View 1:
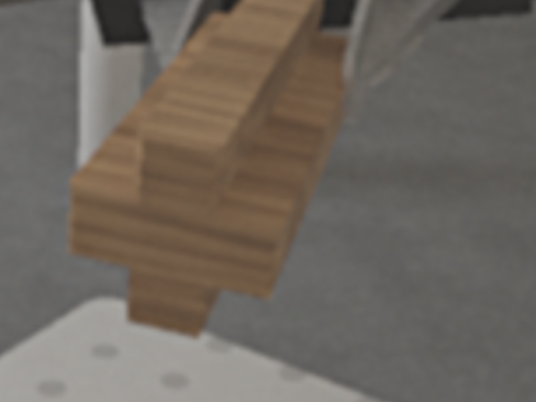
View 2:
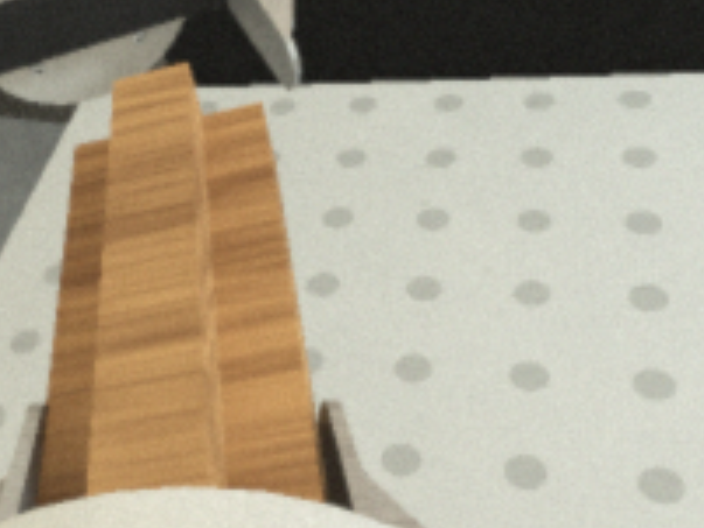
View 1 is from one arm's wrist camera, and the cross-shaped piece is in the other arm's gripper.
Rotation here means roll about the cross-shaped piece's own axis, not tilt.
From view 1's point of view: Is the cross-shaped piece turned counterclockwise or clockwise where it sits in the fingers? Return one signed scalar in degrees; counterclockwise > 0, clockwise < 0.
-14
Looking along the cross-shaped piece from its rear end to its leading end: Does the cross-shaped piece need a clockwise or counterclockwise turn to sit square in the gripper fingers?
Clockwise
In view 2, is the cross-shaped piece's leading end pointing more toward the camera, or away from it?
Away
